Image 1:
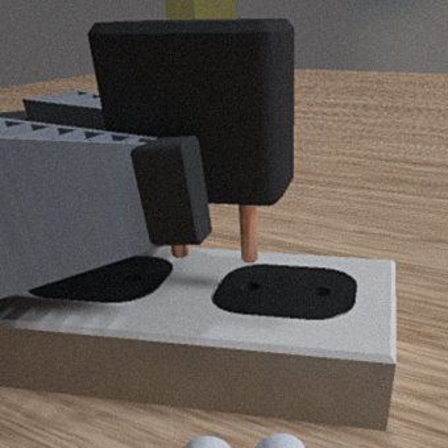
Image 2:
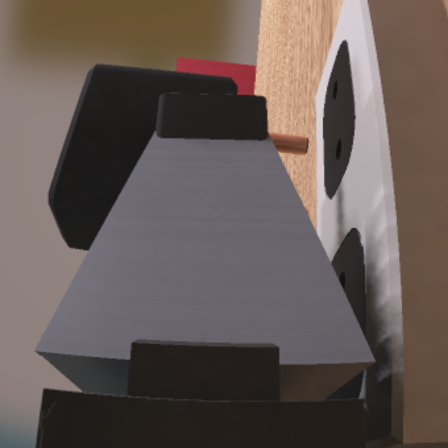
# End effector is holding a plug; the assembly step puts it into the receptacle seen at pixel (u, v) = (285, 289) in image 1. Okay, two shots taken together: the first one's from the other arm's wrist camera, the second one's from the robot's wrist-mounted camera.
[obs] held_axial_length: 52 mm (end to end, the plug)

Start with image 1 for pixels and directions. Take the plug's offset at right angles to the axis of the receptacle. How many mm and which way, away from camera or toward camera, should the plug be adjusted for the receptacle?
5 mm toward the camera.
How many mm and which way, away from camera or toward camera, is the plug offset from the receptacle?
5 mm away from the camera.
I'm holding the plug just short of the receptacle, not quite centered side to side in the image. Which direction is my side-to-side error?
Leftward.
